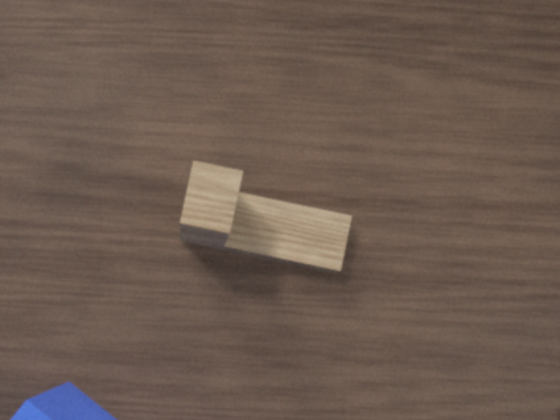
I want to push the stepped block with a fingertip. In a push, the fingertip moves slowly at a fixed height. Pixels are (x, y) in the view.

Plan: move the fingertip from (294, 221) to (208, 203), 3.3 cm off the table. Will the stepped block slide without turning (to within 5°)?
Yes.
